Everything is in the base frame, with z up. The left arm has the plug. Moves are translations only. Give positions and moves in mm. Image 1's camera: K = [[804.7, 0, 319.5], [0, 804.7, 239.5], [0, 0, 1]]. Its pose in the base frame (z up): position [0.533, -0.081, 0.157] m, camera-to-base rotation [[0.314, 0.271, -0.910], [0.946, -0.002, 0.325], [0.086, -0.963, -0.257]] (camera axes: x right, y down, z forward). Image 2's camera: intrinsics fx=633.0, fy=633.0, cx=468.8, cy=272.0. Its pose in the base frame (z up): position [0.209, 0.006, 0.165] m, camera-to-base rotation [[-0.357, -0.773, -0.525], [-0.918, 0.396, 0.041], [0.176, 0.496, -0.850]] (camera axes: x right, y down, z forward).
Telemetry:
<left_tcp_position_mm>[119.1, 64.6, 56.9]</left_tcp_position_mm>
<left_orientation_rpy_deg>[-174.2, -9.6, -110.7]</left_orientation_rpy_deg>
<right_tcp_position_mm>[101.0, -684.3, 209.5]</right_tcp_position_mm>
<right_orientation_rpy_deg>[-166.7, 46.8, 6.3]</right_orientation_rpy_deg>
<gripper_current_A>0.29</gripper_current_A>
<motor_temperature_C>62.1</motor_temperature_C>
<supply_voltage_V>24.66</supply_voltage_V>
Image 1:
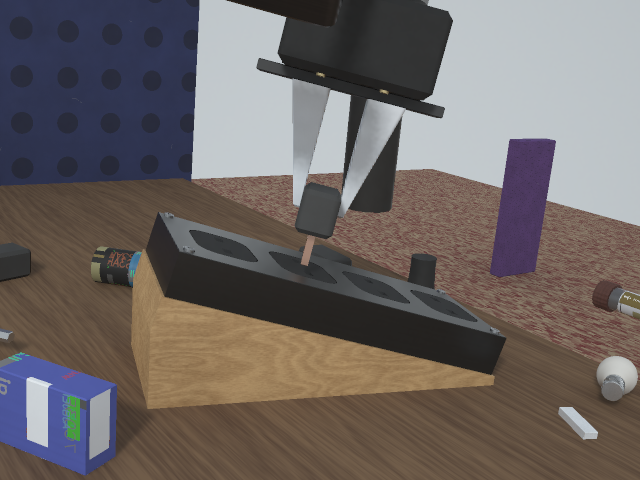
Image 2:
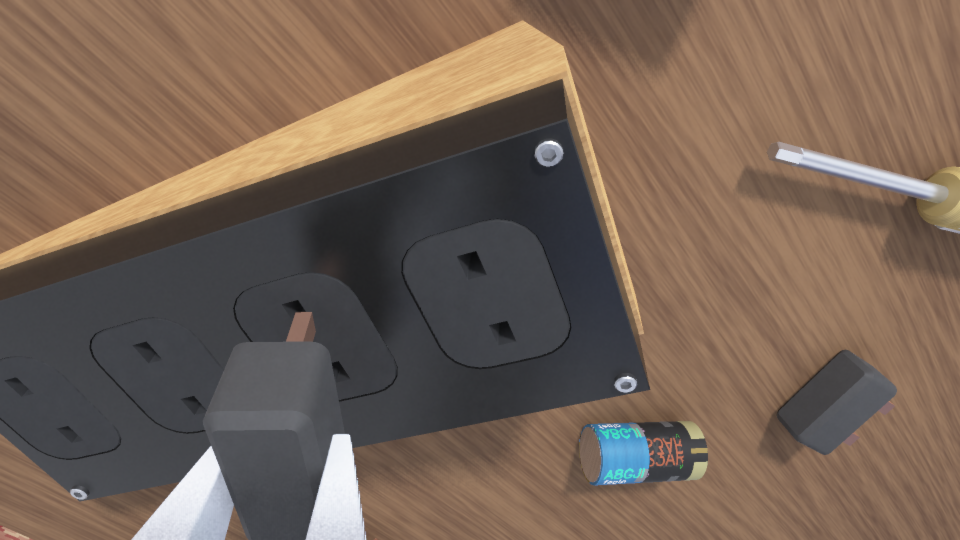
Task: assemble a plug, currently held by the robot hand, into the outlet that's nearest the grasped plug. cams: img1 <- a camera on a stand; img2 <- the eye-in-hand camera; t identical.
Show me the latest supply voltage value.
24.66 V
